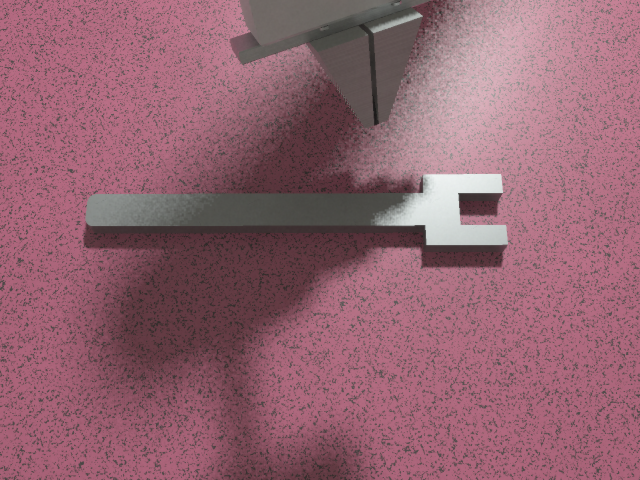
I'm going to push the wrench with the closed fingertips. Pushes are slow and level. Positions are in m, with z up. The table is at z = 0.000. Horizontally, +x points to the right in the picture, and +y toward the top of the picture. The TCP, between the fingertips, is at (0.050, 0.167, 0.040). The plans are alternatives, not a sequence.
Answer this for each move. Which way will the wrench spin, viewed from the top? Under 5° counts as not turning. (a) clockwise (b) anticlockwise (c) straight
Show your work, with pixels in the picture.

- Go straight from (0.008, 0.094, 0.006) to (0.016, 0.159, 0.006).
Center of mass: (315, 213)
Path: (287, 283) to (304, 166)
Looking along the push, its line passes 0.009 m left of the center of mass.
Pushing on the left turns it clockwise.
Answer: a

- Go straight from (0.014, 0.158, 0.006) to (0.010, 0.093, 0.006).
Center of mass: (315, 213)
Path: (300, 168) to (291, 286)
Looking along the push, its line passes 0.009 m right of the center of mass.
Pushing on the right turns it counterclockwise.
Answer: b
